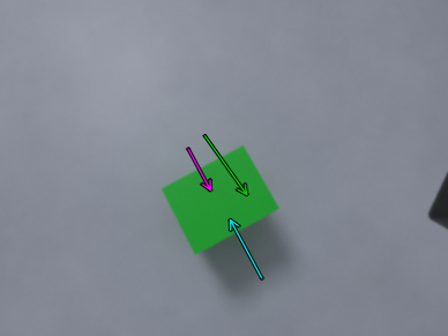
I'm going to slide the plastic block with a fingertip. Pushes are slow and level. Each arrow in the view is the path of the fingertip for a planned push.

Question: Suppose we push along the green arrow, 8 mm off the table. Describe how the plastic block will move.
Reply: It slides, and turns clockwise by about 50° (seen from above).
